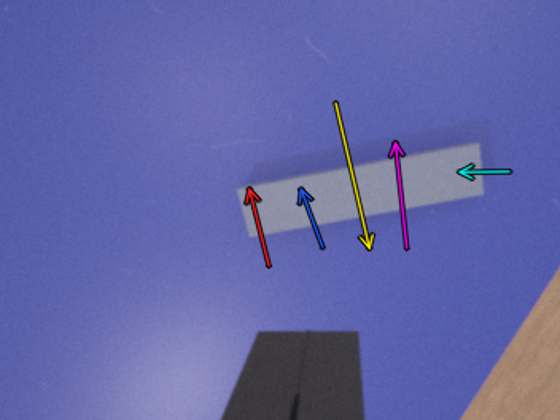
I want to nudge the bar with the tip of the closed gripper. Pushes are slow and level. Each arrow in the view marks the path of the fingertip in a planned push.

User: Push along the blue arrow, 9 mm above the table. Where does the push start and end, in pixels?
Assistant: From [322, 247] to [301, 189]

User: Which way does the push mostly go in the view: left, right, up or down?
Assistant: up

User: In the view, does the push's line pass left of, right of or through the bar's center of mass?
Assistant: Left of it

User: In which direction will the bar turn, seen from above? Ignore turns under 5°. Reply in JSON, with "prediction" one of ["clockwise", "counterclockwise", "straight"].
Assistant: {"prediction": "clockwise"}
